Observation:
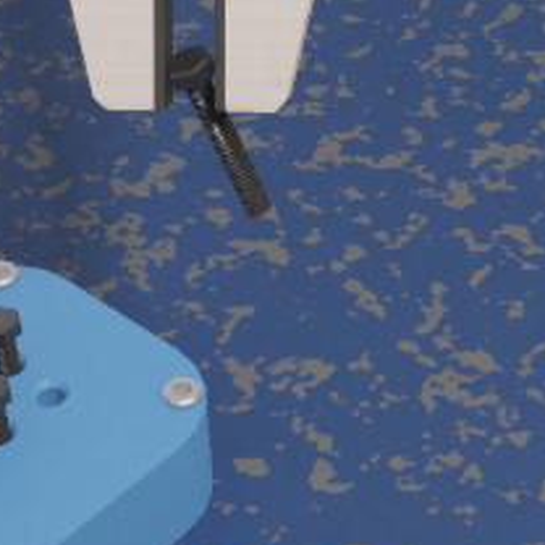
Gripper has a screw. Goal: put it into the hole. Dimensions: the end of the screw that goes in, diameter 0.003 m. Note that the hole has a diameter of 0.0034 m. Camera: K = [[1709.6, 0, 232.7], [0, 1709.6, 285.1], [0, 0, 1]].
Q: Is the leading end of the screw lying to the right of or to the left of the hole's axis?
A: right

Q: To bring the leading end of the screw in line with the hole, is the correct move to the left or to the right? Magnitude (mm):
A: 25.8 mm left

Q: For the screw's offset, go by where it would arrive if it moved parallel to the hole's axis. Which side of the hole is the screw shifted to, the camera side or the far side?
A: The camera side, 6.7 mm.

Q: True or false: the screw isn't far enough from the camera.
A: True

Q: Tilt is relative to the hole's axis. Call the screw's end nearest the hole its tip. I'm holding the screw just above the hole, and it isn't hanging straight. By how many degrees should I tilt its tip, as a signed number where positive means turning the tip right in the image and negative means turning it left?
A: -18°

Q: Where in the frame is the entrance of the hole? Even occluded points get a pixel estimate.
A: (50, 393)

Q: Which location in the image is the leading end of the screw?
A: (259, 209)

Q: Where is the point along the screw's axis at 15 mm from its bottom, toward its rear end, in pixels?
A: (207, 102)

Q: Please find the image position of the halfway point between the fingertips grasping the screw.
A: (193, 107)

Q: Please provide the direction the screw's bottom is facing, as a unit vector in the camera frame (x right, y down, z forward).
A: [0.36, 0.69, 0.63]

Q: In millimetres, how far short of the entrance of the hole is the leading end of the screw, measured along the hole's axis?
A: 30.3 mm

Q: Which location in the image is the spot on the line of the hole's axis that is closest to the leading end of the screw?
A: (17, 196)

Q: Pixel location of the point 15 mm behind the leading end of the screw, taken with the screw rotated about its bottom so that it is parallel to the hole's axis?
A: (253, 93)

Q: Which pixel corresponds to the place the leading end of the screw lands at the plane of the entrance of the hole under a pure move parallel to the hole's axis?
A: (268, 408)

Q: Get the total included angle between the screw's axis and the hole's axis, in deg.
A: 18
